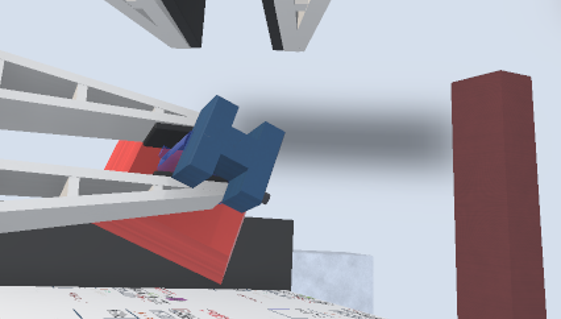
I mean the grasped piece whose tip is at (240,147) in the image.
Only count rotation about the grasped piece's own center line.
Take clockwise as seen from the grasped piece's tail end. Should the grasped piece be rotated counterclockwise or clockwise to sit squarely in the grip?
Clockwise

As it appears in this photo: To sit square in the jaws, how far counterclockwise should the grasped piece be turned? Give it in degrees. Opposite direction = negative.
+21.7

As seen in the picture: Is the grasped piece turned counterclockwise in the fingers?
No

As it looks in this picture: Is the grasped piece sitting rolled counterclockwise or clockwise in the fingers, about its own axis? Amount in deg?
Clockwise, 21.7°
